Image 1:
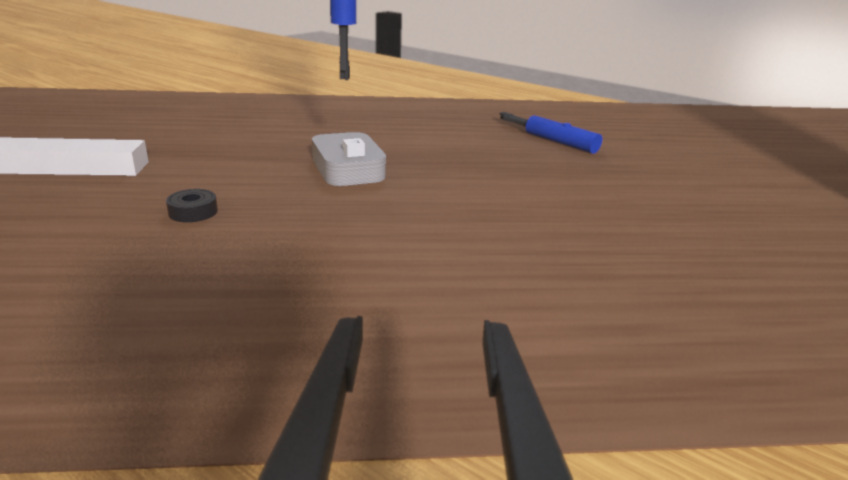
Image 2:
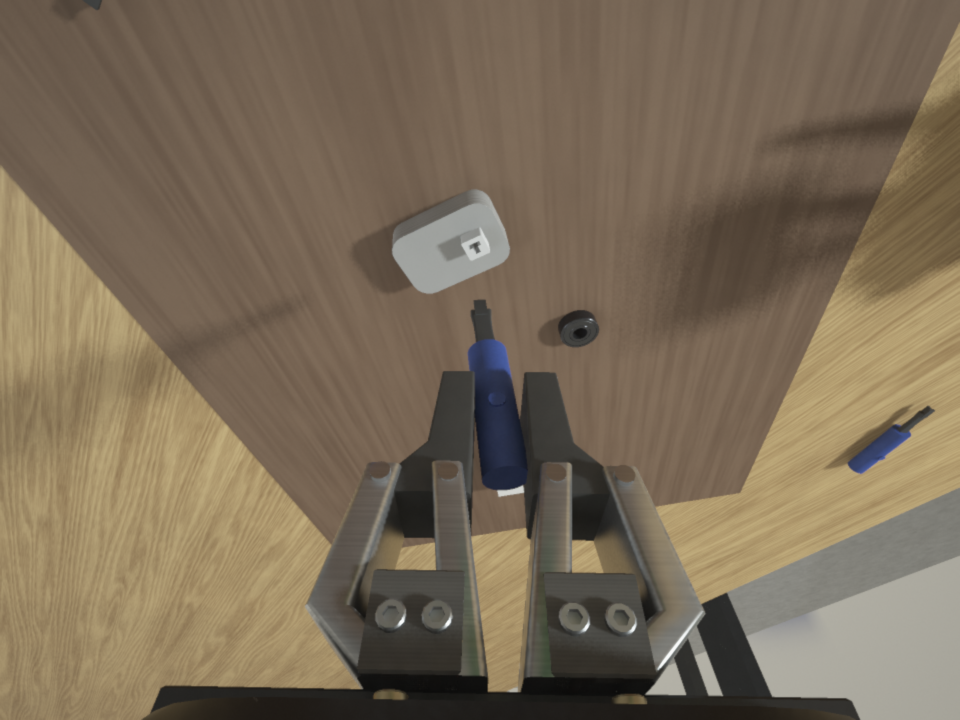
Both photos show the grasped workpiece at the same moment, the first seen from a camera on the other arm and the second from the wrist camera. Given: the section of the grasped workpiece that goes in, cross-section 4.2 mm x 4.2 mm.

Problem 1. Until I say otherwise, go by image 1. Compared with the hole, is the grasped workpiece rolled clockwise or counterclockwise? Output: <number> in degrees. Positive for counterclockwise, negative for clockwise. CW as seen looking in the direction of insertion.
-25
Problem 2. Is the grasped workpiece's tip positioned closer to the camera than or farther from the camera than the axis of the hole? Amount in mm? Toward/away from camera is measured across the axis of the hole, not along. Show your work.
Image 1: tip at (344, 79), hole at (353, 141)
Image 2: tip at (479, 304), hole at (476, 248)
Let g be the gap along the axis, d the offset away from image 1's camera, and s the offset to the right in image 1
s ≈ -4.1 mm
In image 1 it looks 28.2 mm out along the axis: 0.95 g + 0.32 d = 28.2
In image 2 it looks -2.0 mm across the axis (right is positive): -1.0 d - 0.04 s = -2.0
Solving: g = 29.0 mm, d = 2.2 mm
Answer: Farther, 2.2 mm
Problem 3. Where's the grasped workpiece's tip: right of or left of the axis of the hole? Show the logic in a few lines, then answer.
Tip at (344, 79), hole at (353, 141)
Gap along the axis ≈ 29.0 mm
Pushed straight in, it lands at (345, 140)
Its miss has a component of 8.6 px left
Scale that way ≈ 2.1 px/mm
Offset = 8.6 / 2.1 = 4.1 mm
Answer: Left
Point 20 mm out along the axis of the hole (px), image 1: (353, 100)
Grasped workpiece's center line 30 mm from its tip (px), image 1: (343, 9)
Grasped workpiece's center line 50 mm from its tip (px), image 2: (496, 415)
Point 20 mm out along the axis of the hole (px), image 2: (481, 278)
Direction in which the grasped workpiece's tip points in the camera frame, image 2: [-0.10, -0.70, 0.70]
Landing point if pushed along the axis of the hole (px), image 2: (472, 258)
